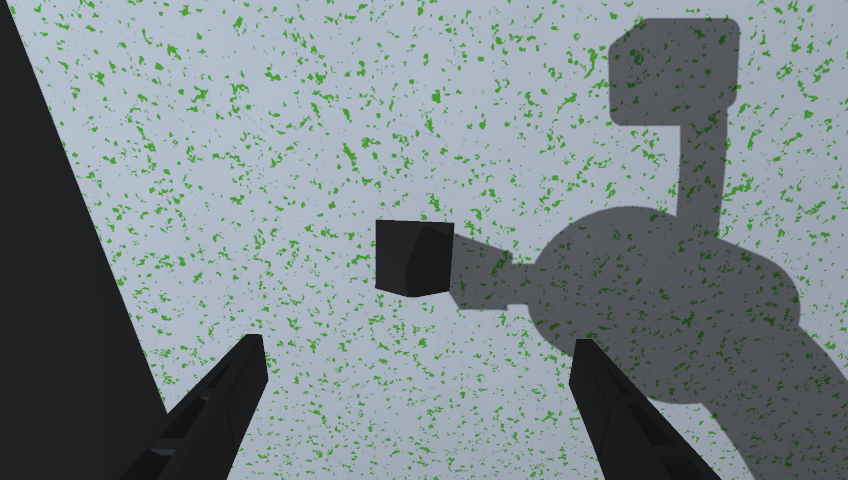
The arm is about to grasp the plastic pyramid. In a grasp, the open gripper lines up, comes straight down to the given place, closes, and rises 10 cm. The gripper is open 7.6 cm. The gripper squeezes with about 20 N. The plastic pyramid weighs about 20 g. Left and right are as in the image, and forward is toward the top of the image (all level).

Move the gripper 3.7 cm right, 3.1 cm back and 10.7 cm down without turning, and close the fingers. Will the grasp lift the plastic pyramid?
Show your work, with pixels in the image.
Open fingertips: (420, 267) and (580, 269)
Their height above the table: 2.2 cm
Way in: a finger hits the plastic pyramid at (415, 291).
Answer: No
